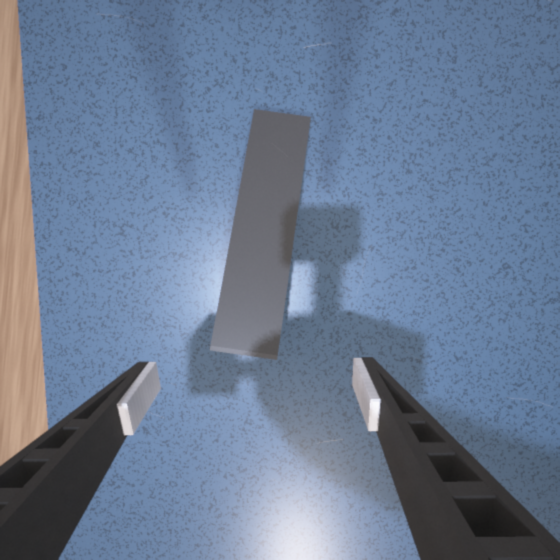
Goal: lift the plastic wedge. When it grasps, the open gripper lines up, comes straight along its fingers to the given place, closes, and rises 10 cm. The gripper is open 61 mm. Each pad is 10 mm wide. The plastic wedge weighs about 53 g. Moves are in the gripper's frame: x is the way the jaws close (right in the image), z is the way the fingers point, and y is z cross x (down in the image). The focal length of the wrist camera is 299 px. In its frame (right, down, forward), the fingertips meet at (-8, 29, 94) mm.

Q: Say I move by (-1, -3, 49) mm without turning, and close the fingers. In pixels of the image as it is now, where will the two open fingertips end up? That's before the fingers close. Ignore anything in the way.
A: (196, 307) and (326, 304)

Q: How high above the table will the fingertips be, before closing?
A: 18 mm

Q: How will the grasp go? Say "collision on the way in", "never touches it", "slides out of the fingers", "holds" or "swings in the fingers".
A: holds

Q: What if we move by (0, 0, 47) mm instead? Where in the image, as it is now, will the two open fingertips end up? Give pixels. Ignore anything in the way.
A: (198, 314) and (329, 311)

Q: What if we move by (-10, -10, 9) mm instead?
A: (136, 334) and (317, 330)

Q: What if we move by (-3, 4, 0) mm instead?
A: (150, 386) and (341, 383)

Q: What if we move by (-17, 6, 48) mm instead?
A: (165, 326) and (293, 323)
